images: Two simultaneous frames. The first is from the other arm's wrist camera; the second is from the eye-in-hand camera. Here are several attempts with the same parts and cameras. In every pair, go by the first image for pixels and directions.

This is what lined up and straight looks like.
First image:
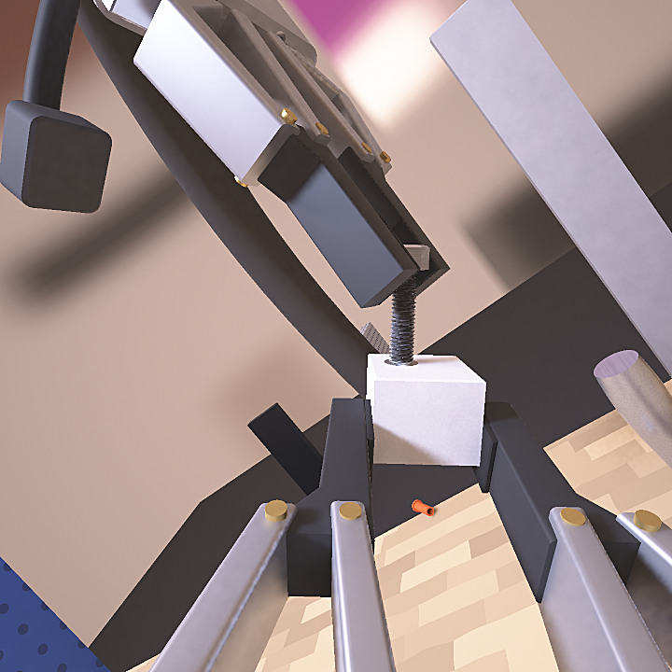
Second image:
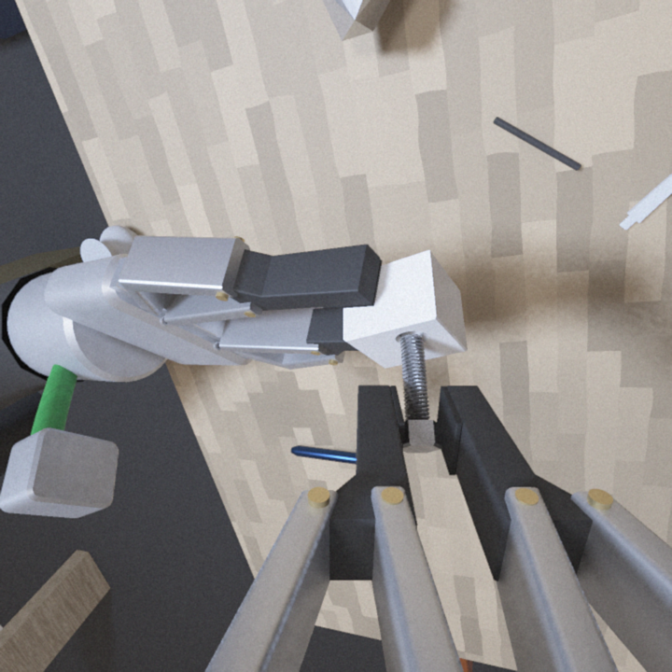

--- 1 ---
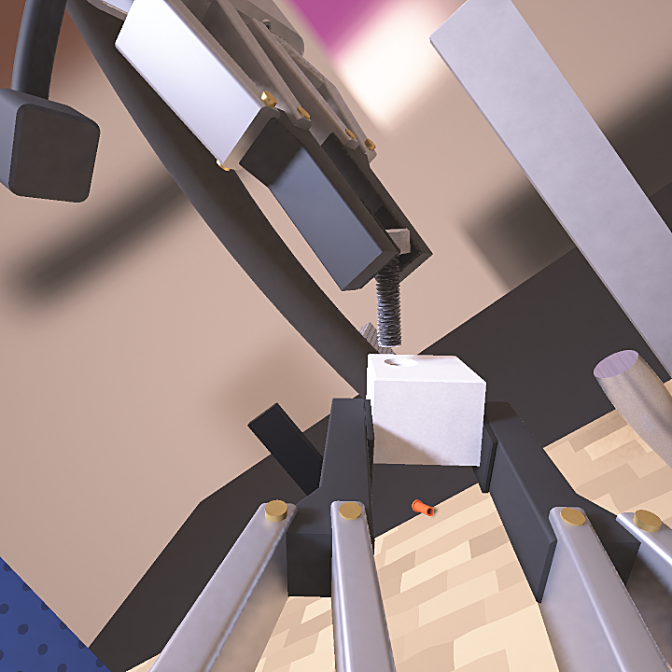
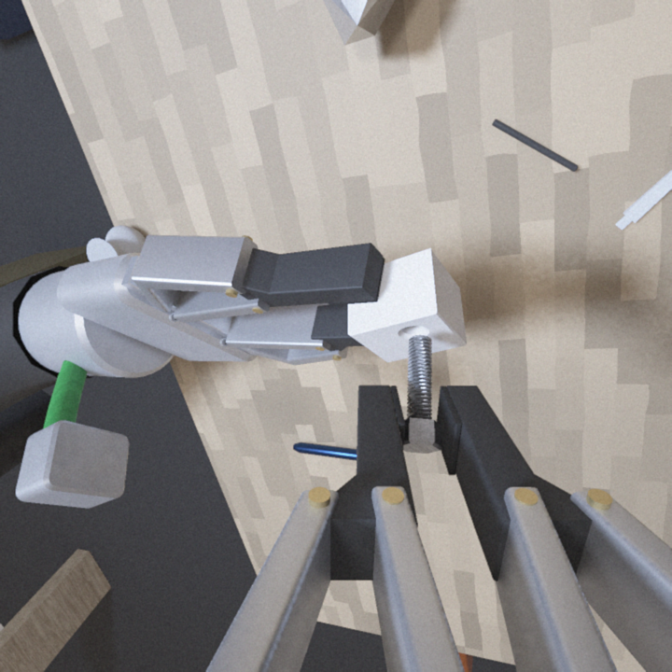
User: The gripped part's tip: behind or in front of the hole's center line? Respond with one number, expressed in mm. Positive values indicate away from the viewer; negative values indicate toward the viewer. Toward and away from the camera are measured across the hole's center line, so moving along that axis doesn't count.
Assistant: 3.2

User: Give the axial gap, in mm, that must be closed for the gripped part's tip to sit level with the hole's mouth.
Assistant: 4.9 mm
